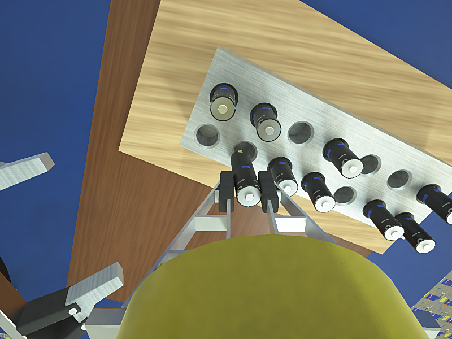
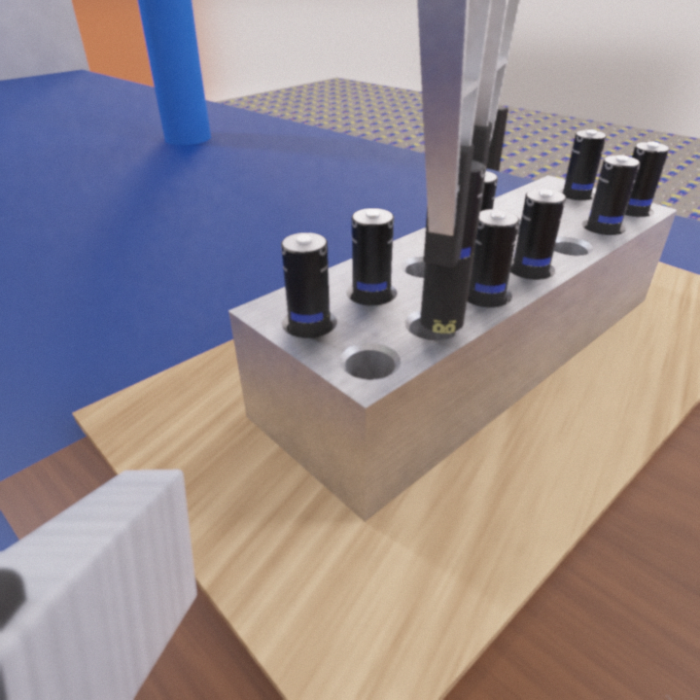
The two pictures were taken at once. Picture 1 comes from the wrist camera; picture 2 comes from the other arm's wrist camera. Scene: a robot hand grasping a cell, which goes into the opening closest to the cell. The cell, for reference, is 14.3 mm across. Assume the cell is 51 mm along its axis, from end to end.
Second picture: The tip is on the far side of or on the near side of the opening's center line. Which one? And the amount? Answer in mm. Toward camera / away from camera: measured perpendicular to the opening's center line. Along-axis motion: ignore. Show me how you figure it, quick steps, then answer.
The second picture: tip at [441, 322], opening at [432, 324]
The first picture: tip at [240, 159], opening at [244, 152]
Let g be the gap along the axis, d the offset away from the second picture's camera, and s the offset to the right in the second picture
s ≈ 2.7 mm
In the second picture it looks 0.8 mm out along the axis: 0.84 g + 0.54 d = 0.8
In the first picture it looks -3.4 mm across the axis (right is positive): 1.0 d + 0.09 s = -3.4
Solving: g = 3.3 mm, d = -3.6 mm
=> near side, 3.6 mm
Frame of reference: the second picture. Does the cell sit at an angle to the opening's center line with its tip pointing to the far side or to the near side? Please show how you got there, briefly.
If it were straight, the cell would be seen about 57° from end-on
It's seen about 61° from end-on
Its rear end leans 61 - 57 = 4° to the far side, so its tip points to the near side
=> near side
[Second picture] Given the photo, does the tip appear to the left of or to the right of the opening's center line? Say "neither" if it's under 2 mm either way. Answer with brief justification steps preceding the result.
Tip at [441, 322], opening at [432, 324]
Gap along the axis ≈ 3.3 mm
Pushed straight in, it lands at [440, 331]
Its miss has a component of 8.4 px right
Scale that way ≈ 3.05 px/mm
Offset = 8.4 / 3.05 = 2.8 mm
=> right
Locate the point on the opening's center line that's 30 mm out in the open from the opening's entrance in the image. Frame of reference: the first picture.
[246, 171]
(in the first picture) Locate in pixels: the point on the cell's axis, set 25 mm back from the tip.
[244, 175]
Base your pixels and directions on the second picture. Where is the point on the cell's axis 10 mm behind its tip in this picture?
[444, 295]
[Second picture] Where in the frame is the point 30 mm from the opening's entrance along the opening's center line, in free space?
[440, 241]
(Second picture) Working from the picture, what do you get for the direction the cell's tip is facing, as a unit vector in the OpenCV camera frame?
[-0.01, 0.84, 0.54]
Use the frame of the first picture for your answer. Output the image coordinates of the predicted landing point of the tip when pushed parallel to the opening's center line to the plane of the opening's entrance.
[240, 157]
